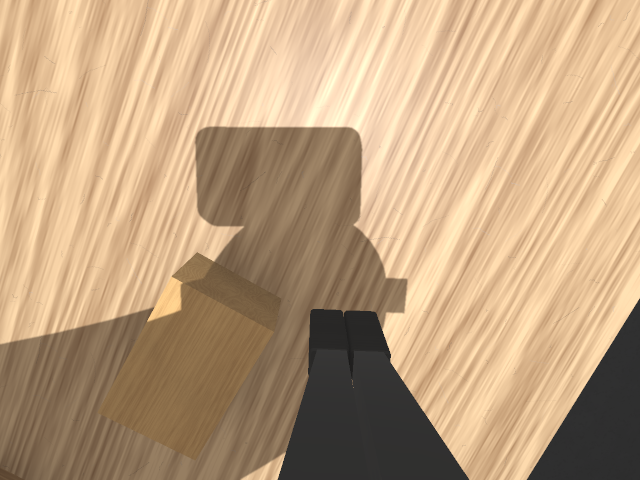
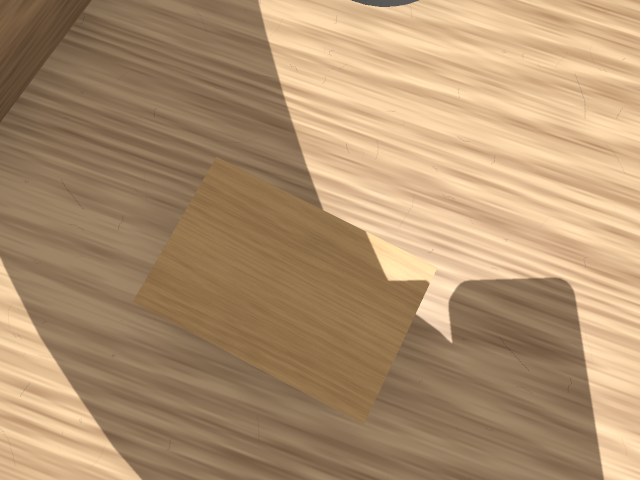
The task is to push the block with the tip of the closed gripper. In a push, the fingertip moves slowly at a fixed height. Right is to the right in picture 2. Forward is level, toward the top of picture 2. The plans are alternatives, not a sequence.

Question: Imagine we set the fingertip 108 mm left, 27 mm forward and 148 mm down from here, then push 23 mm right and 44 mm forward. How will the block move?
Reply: It slides along with almost no turn.

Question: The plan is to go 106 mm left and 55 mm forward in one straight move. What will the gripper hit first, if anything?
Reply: Nothing

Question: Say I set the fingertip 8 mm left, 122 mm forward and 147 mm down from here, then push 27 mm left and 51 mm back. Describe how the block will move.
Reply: It slides, and turns clockwise by about 20° (seen from above).
